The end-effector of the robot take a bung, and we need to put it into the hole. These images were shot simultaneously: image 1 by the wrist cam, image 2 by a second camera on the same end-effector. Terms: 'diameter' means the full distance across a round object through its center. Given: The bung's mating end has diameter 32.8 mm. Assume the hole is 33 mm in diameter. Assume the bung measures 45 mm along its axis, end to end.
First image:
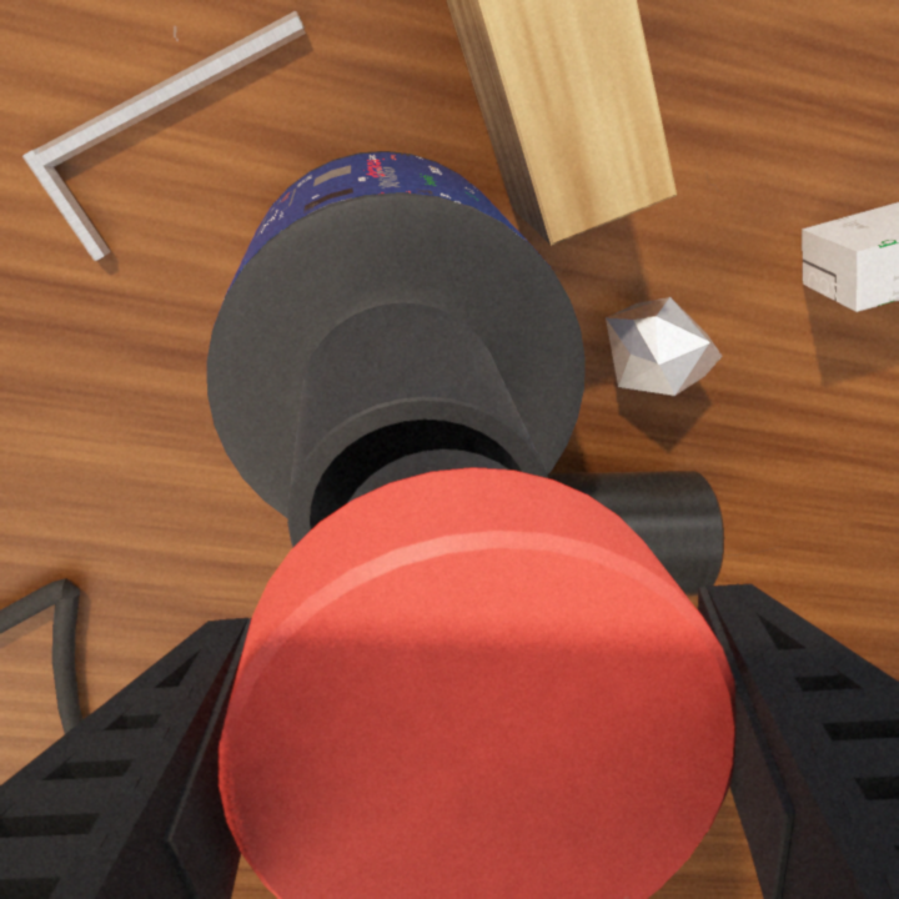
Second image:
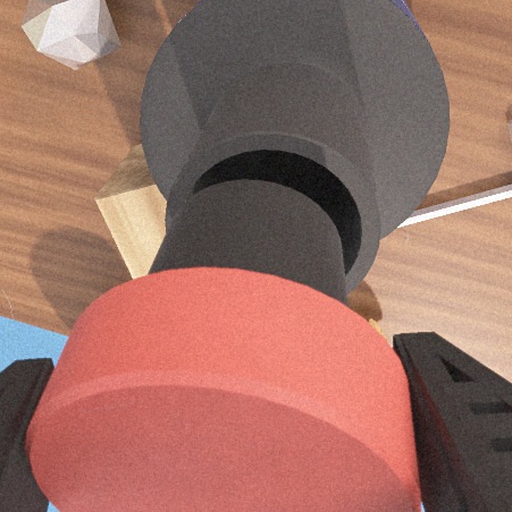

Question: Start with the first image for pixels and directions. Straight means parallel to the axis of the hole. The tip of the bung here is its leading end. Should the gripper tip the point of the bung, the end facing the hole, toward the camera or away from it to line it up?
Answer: Toward the camera

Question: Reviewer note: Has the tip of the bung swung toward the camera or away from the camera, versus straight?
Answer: The tip has swung 9° away from the camera.

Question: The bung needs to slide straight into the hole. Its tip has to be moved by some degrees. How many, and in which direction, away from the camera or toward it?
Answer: 9 degrees, toward the camera.

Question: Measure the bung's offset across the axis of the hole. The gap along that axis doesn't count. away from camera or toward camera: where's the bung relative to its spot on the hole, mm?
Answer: away from camera, 1 mm

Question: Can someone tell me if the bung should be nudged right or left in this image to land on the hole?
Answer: It should be nudged left.

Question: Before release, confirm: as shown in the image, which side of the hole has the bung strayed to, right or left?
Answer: Right
